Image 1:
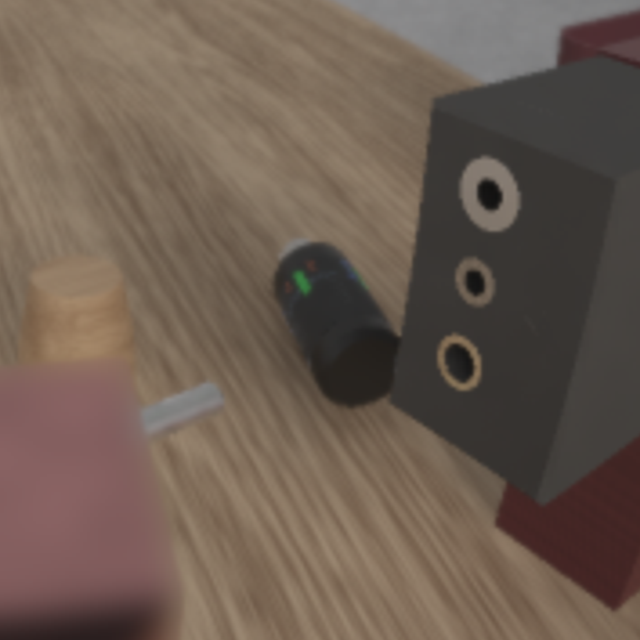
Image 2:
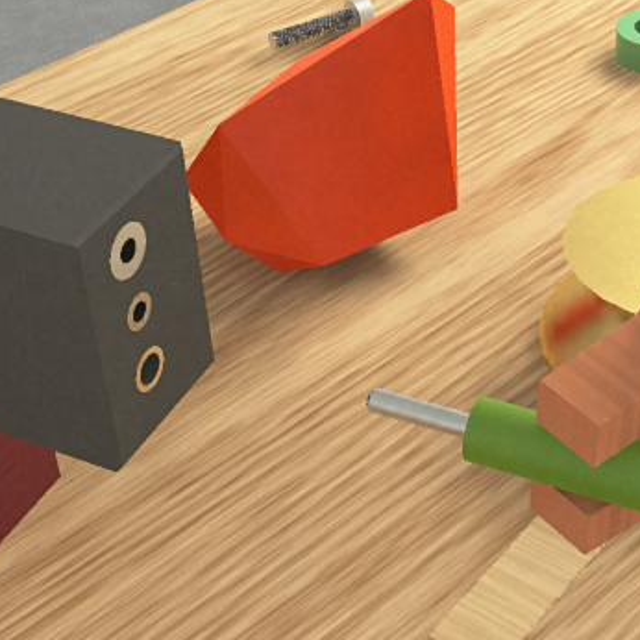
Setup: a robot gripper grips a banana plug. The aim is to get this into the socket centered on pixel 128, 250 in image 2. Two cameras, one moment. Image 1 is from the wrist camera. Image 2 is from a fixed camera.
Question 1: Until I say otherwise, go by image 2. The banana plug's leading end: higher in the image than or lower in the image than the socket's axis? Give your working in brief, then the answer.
Leading end at [370, 399], socket at [128, 250]
Gap along the axis ≈ 44.8 mm
Pushed straight in, it lands at [135, 328]
Its miss has a component of 72.4 px down in the image
Scale that way ≈ 6.01 px/mm
Offset = 72.4 / 6.01 = 12.0 mm
Final answer: lower

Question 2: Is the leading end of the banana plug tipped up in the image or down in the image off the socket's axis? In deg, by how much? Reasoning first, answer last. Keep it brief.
Leading end at [370, 399]
30 mm back along its center line: [547, 449]
If it were straight, that would be at [546, 451]
The difference has a component of 2.8 px up in the image
At about 6.62 px/mm, that's 2.8 / 6.62 = 0.4 mm
Its back end leans asin(0.4 / 30) = 1° that way, so its leading end points down in the image
Final answer: down, 1°

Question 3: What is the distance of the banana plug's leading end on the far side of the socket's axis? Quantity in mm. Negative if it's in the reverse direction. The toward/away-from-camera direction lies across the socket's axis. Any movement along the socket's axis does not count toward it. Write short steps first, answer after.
Image 2: leading end at [370, 399], socket at [128, 250]
Image 1: leading end at [216, 396], socket at [489, 194]
Let g be the gap along the axis, d the offset away from image 2's camera, and s the offset downward in image 2
s ≈ 12.0 mm
In image 2 it looks 43.0 mm out along the axis: 0.85 g + 0.53 d - 0.01 s = 43.0
In image 1 it looks 11.5 mm across the axis (down is positive): 0.99 d + 0.17 s = 11.5
Solving: g = 44.8 mm, d = 9.6 mm
Final answer: 9.6
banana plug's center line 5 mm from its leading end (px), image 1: [182, 411]
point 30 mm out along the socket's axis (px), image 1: [334, 251]
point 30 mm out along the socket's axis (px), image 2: [286, 295]
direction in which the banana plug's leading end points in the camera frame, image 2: [-0.92, -0.21, 0.33]
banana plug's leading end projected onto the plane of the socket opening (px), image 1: [463, 292]
